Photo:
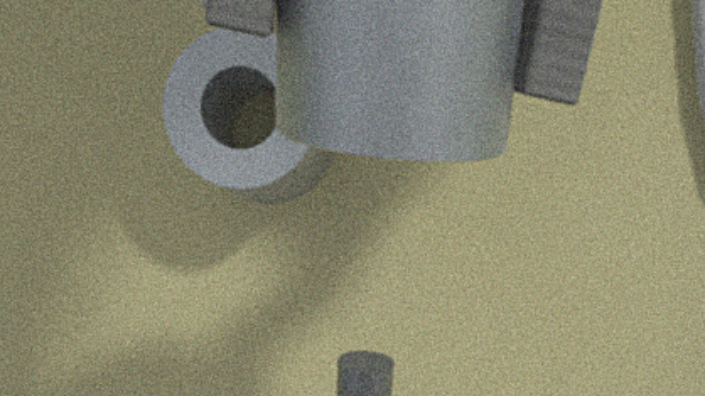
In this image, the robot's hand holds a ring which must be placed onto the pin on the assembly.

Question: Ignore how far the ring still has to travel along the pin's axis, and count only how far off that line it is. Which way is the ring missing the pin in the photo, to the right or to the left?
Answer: It's missing it to the right.
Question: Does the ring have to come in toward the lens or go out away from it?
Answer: in
